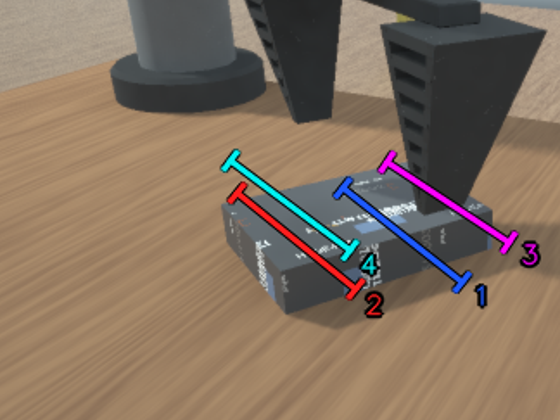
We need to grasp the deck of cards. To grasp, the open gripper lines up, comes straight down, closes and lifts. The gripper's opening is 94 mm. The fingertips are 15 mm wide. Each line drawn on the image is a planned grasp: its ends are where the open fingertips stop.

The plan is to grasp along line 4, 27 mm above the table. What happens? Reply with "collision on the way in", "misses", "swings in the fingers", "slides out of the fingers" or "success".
misses
